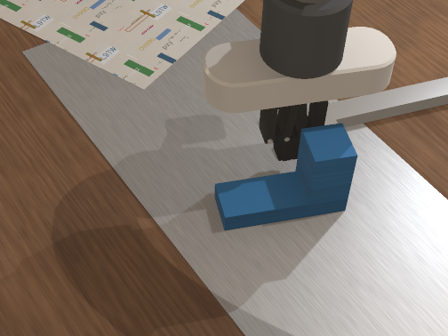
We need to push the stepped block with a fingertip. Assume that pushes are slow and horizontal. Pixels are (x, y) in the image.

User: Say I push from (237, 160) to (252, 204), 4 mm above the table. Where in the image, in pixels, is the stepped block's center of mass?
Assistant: (302, 180)

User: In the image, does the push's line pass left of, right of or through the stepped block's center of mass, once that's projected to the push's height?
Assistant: Left of it

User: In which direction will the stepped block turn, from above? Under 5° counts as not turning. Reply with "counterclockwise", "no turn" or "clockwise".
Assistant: counterclockwise
